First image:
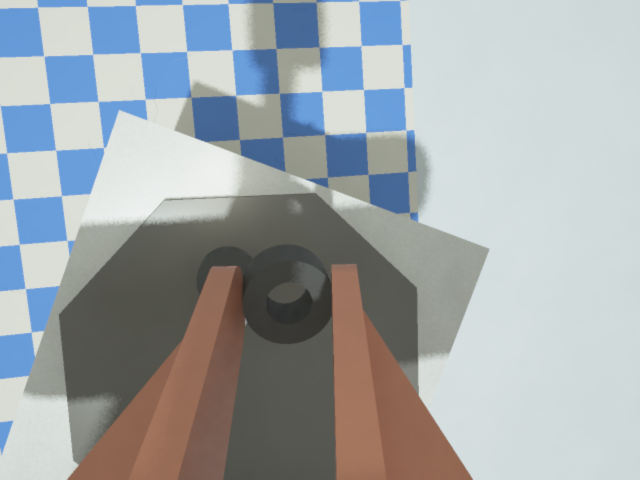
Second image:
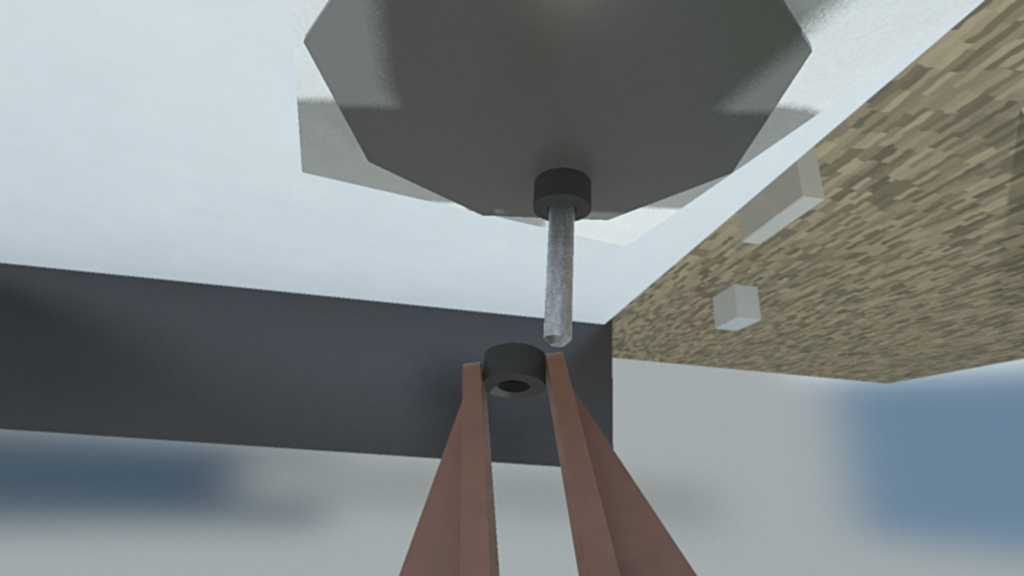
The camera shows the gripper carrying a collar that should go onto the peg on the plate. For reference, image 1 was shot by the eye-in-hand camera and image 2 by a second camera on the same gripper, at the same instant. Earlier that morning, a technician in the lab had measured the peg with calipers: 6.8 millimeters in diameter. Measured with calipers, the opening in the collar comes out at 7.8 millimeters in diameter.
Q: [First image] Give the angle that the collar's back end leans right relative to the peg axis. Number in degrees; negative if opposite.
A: -1

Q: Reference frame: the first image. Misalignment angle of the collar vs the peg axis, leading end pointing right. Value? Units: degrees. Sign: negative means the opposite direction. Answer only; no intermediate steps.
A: 1

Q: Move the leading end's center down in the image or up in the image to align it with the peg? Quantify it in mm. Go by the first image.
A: down, 7 mm

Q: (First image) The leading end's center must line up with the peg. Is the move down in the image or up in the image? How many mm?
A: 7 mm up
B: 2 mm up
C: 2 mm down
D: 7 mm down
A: D

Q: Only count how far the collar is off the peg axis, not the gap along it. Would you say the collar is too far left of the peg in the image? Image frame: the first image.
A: No

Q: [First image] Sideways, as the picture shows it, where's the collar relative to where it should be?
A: Too far right

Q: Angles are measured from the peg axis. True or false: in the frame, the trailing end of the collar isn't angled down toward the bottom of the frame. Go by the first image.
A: False

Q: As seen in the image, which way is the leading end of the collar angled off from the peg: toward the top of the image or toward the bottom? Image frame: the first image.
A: top
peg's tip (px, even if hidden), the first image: [229, 319]
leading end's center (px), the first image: [285, 283]
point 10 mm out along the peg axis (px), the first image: [230, 334]
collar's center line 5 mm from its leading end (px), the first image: [287, 295]
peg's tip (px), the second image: [557, 345]
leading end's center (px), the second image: [515, 356]
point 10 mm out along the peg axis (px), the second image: [556, 387]
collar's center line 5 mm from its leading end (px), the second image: [514, 374]
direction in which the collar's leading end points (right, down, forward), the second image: [0.03, -0.83, 0.56]
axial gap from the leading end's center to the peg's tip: 2 mm
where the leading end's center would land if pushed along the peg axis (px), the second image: [515, 348]
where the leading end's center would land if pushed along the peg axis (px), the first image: [284, 281]
